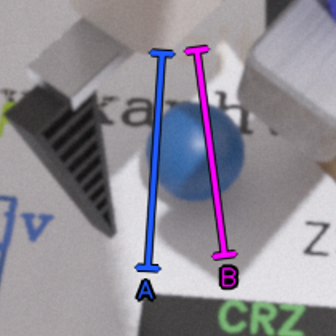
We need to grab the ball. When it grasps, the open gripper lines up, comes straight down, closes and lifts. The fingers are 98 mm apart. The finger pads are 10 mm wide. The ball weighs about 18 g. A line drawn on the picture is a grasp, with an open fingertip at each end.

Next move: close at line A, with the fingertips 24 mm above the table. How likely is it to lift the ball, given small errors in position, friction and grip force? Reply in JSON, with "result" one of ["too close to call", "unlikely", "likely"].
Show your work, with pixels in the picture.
Open fingertips: [147, 268] and [162, 53]
Way in: clear.
The fingers overlap it by 11 mm from their tips.
They only catch its edge, so the first finger pushes it aside.
Answer: {"result": "unlikely"}
